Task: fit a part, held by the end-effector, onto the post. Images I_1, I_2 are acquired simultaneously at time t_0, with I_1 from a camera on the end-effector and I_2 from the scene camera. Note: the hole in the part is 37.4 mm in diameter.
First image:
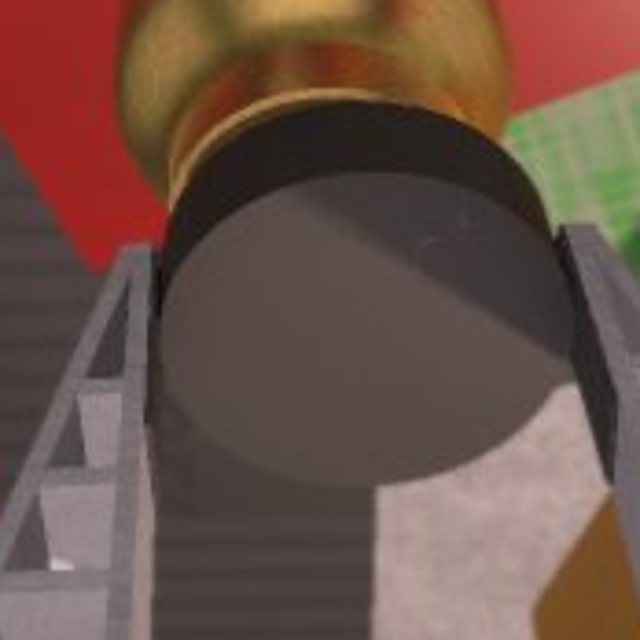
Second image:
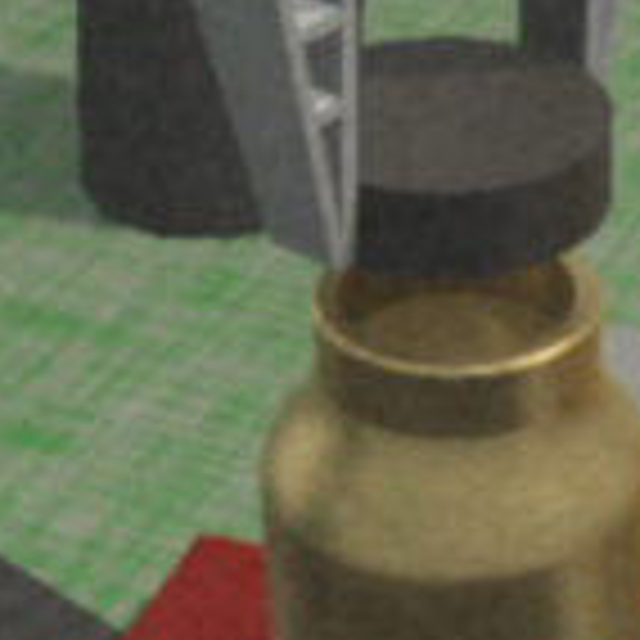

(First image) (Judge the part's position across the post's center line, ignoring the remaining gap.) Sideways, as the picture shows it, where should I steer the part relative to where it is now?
Further left
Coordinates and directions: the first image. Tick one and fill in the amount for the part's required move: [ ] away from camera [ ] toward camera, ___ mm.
Away from camera, 3.8 mm
